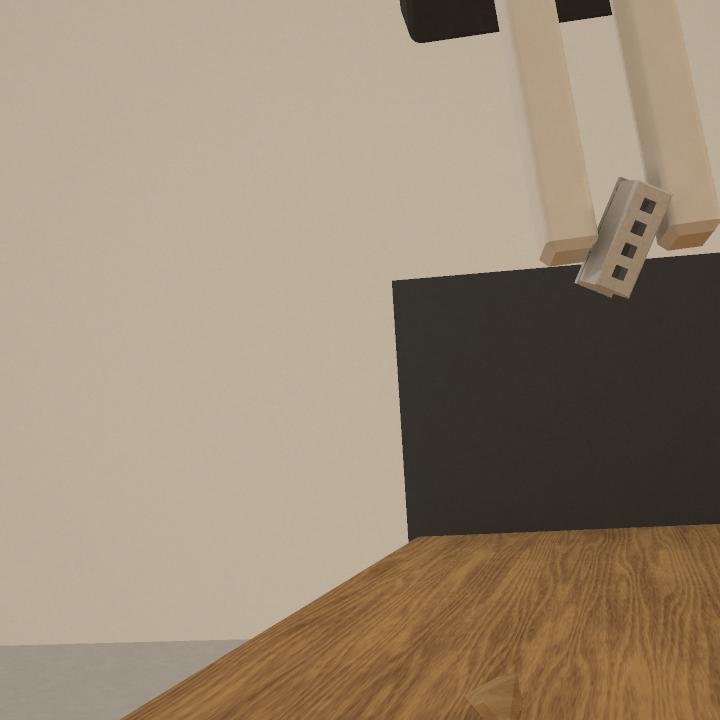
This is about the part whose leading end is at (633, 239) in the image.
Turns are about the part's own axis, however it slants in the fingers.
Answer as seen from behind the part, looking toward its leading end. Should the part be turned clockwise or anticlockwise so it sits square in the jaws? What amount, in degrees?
Clockwise, 29 deg
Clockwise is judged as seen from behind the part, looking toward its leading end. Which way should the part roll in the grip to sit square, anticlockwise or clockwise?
Clockwise
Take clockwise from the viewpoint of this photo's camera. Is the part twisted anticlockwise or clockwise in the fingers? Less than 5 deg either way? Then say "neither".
Clockwise
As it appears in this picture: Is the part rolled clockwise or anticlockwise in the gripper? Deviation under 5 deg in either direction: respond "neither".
Clockwise
